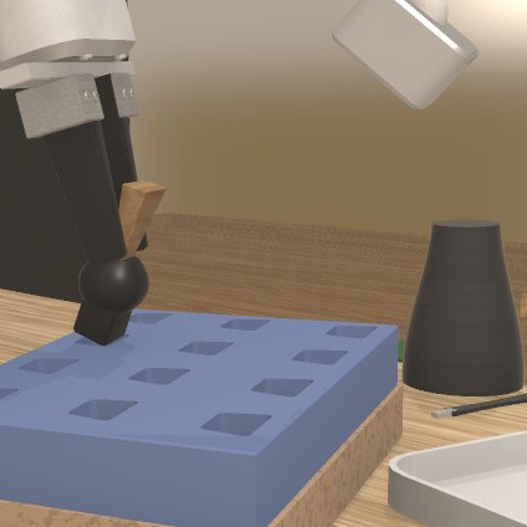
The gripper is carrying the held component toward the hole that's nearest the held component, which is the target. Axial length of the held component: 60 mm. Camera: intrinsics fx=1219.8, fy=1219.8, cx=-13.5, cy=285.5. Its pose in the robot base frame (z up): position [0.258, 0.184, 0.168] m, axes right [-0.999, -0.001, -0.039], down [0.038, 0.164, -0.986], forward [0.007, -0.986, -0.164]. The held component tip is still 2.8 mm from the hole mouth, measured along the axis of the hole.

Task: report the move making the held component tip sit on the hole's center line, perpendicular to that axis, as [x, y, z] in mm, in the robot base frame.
[-1.5, -2.7, 0.0]

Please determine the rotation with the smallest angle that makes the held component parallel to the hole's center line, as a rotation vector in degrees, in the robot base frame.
[7, 18, 0]

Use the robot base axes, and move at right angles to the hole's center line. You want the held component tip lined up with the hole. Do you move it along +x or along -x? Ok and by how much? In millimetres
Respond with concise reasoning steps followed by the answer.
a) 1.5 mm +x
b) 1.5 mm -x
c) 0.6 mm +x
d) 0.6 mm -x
Move right ≈ 1.3 mm, along [-1.00, 0.08, 0.00]
Move farther from the camera ≈ 2.9 mm, along [-0.08, -1.00, 0.00]
x: 1.3 × -1.0 + 2.9 × -0.08 = -1.5 mm
So: b

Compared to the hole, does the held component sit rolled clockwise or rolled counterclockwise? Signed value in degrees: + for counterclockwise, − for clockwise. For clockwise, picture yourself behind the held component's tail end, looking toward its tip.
4

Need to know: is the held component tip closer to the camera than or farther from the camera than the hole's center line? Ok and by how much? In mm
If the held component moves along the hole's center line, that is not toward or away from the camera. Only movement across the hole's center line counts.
Can't tell exactly from this view: probably between 9.0 mm closer and 1.0 mm farther. A closer look or another angle would help.

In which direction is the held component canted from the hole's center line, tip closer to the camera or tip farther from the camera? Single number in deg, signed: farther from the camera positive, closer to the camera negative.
6

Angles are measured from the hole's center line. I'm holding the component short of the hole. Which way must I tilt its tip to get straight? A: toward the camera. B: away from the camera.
A

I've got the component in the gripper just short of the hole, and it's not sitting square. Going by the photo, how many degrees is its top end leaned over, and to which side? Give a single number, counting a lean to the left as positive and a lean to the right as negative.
-18°

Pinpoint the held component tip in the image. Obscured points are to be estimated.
(97, 334)

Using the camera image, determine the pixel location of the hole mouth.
(100, 339)

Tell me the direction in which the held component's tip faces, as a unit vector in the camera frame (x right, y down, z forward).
[-0.27, 0.92, 0.27]

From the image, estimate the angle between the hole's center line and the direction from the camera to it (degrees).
78°

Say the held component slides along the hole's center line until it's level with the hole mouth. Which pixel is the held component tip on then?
(97, 341)
